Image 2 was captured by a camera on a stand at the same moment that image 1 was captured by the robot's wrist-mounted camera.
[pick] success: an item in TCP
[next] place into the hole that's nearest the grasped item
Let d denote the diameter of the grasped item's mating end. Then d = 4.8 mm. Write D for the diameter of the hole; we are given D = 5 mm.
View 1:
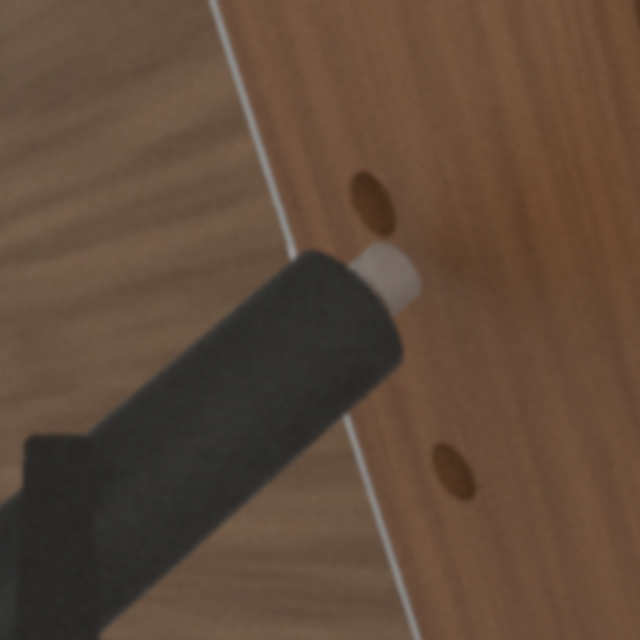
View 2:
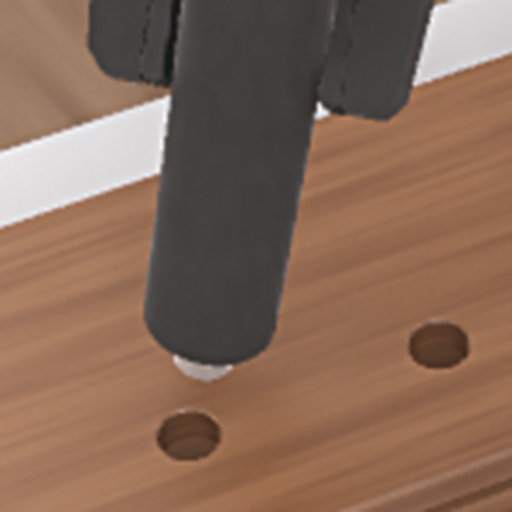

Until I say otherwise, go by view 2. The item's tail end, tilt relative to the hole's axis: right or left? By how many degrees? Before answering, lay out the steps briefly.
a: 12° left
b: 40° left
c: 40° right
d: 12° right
Leading end at [203, 359]
30 mm back along its center line: [246, 82]
If it were straight, that would be at [164, 100]
The difference has a component of 83.7 px right
At about 13.64 px/mm, that's 83.7 / 13.64 = 6.1 mm
Its tail end leans asin(6.1 / 30) = 12° that way, so its leading end points left
=> d
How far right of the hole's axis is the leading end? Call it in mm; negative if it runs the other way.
2.0
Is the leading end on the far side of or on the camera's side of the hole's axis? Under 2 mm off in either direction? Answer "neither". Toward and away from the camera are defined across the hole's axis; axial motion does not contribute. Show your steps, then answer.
View 2: leading end at [203, 359], hole at [189, 434]
View 1: leading end at [397, 268], hole at [371, 205]
Let g be the gap along the axis, d the offset away from view 2's camera, and s the offset to the right in view 2
s ≈ 2.0 mm
In view 2 it looks 5.8 mm out along the axis: 0.62 g + 0.78 d = 5.8
In view 1 it looks 0.4 mm out along the axis: 0.86 g - 0.43 d + 0.29 s = 0.4
Solving: g = 2.5 mm, d = 5.4 mm
=> far side
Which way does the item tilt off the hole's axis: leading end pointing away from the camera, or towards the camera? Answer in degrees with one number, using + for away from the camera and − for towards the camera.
-3
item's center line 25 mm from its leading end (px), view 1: [137, 494]
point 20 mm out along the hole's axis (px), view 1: [146, 327]
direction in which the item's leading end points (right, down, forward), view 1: [0.74, -0.65, 0.20]
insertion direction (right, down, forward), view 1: [0.82, -0.48, 0.30]
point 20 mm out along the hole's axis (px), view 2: [163, 270]
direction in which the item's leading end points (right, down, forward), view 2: [-0.23, 0.60, 0.77]
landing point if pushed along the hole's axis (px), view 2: [206, 378]
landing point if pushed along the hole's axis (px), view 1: [424, 253]
